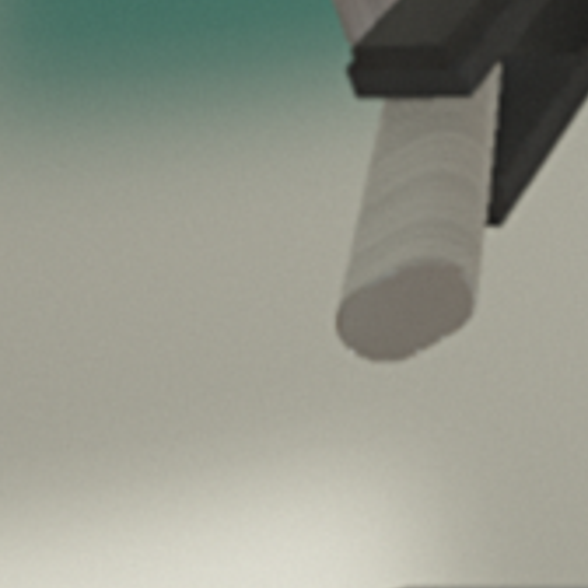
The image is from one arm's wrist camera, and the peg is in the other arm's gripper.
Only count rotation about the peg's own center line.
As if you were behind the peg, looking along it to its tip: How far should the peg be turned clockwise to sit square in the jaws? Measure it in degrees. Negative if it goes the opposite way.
-20
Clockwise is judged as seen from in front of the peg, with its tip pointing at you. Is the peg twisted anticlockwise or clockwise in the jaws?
anticlockwise
